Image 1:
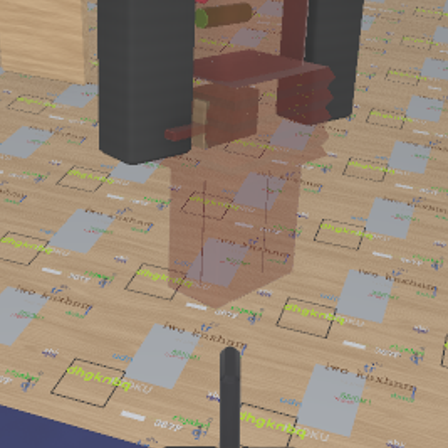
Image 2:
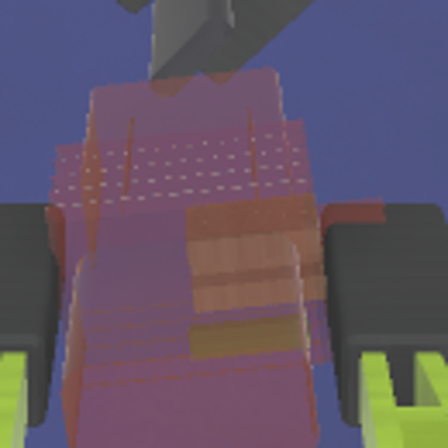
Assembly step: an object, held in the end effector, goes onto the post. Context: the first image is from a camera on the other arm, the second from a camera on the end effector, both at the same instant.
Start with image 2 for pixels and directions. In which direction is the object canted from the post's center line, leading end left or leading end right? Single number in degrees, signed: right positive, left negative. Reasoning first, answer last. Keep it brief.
Leading end at [189, 123]
30 mm back along its center line: [190, 286]
If it were straight, that would be at [187, 310]
The difference has a component of 1.8 px right
At about 12.95 px/mm, that's 1.8 / 12.95 = 0.1 mm
Its back end leans asin(0.1 / 30) = 0° that way
Answer: 0

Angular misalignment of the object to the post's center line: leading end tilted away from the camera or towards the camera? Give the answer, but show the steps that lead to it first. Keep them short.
If it were straight, the object would be seen about 28° from end-on
It's seen about 24° from end-on
Its back end leans 28 - 24 = 4° towards the camera, so its leading end points away from the camera
Answer: away

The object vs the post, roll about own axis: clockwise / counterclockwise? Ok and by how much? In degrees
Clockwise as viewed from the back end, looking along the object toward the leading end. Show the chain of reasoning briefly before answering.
Across its leading end, its midline runs from [97, 133] to [282, 113]
Matched to the post, that would run from [128, 187] to [252, 57]
So it's rolled about 41° clockwise
Answer: clockwise, 41 deg

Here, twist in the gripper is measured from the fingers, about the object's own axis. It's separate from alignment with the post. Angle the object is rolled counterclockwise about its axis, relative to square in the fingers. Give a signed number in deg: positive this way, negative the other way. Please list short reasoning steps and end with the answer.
Across its leading end, its midline runs from [97, 133] to [282, 113]
Square in the fingers, that would run from [96, 123] to [283, 123]
So it's rolled about 7° counterclockwise
Answer: 7

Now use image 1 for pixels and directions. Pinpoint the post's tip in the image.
[230, 360]

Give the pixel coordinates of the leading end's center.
[231, 279]

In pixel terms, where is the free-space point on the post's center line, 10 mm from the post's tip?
[230, 300]

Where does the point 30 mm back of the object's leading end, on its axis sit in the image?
[242, 75]

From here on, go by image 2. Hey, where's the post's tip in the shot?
[190, 61]

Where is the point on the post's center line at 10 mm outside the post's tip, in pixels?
[190, 108]

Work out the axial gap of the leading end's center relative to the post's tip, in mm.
13.4 mm

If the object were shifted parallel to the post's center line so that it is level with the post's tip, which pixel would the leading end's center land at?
[190, 59]

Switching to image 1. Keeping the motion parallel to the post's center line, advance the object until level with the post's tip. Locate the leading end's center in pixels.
[231, 361]

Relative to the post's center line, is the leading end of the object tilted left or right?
left
